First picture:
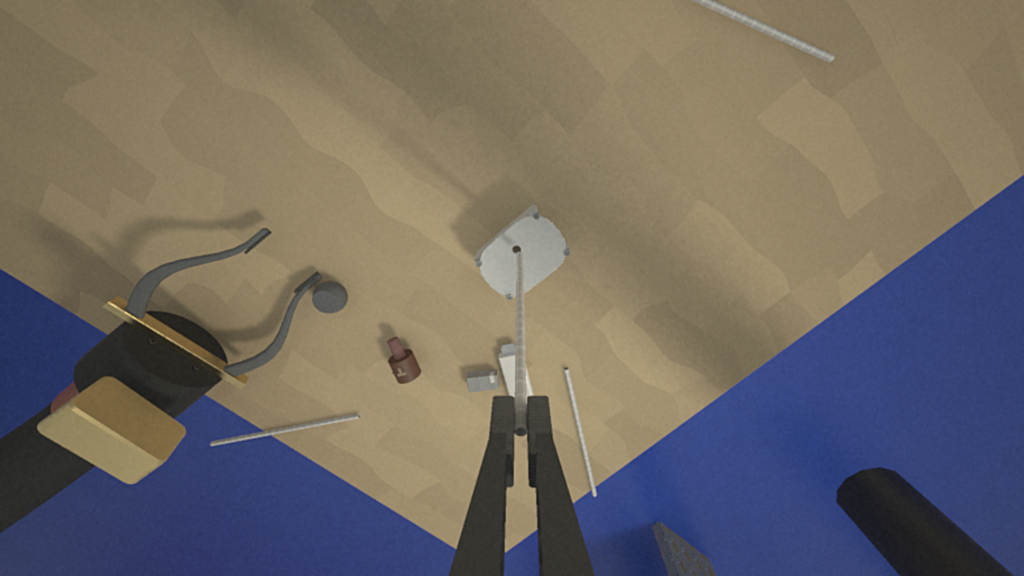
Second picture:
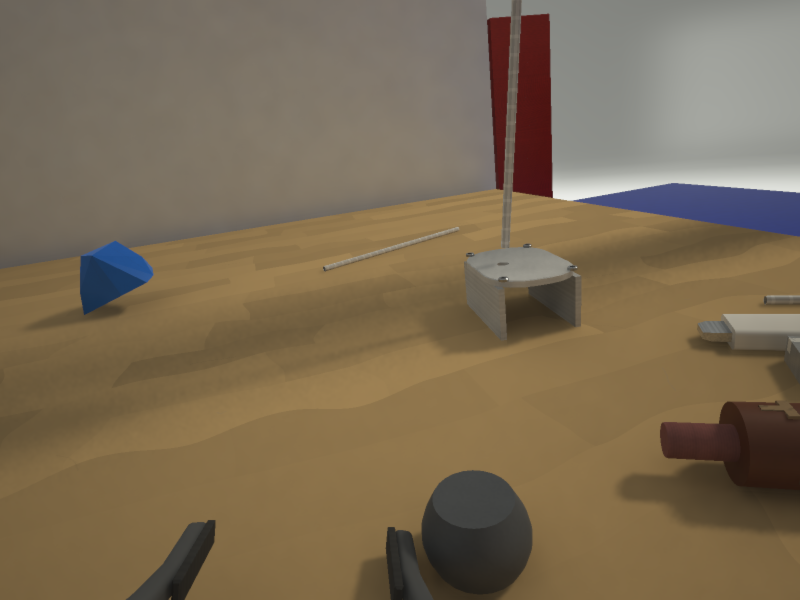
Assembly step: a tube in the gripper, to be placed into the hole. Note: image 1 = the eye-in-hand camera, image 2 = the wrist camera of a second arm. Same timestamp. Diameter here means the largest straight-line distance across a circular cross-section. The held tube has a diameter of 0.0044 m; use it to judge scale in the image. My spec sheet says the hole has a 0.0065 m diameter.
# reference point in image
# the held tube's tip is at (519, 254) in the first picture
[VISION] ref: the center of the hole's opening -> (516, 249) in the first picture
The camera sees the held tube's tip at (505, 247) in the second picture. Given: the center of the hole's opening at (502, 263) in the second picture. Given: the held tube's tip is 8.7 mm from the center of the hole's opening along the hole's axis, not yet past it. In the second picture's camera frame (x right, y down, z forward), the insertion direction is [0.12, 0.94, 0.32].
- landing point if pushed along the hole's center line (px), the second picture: (506, 262)
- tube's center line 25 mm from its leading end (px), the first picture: (519, 268)
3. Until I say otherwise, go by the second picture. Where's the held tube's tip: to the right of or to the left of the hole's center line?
right
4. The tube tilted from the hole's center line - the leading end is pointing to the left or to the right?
left
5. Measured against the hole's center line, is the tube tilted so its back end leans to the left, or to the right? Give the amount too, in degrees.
right, 5 degrees
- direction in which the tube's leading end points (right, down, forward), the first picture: [0.02, -0.45, 0.89]
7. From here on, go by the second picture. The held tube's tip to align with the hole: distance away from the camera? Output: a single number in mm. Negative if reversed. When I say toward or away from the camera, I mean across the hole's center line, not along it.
-1.8
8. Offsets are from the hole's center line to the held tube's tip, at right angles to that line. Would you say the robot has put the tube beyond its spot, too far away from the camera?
Yes
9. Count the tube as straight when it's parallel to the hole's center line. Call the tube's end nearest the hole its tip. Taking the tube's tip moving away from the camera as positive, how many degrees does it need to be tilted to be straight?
-2°
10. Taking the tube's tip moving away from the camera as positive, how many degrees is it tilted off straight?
2°
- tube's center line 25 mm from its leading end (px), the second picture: (507, 199)
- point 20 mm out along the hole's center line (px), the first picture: (516, 257)
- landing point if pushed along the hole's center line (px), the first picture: (519, 251)
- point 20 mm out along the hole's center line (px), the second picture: (500, 227)
